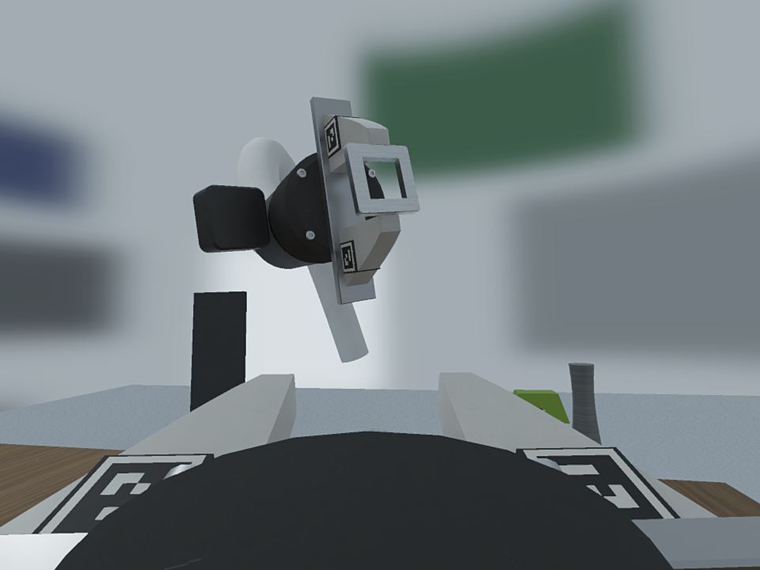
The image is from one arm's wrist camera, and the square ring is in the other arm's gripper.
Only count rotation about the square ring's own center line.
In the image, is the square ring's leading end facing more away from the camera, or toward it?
toward
